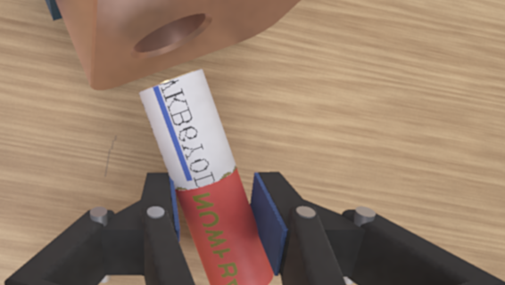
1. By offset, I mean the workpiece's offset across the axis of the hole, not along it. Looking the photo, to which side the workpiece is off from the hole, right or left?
Left
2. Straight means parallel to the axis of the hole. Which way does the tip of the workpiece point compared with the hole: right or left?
Right
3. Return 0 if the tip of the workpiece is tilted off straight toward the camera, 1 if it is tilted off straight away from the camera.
0
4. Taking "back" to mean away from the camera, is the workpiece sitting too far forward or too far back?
too far back
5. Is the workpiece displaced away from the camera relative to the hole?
Yes
